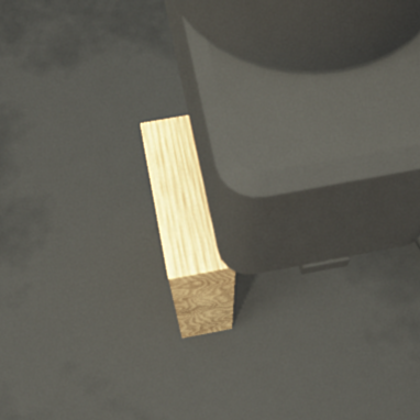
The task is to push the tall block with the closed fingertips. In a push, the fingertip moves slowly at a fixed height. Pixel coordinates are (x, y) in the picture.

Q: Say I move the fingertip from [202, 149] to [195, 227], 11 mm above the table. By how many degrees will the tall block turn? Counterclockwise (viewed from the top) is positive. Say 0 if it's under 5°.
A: 0

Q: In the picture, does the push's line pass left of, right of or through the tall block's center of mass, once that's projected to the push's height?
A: Through it

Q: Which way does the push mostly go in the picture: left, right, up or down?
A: down
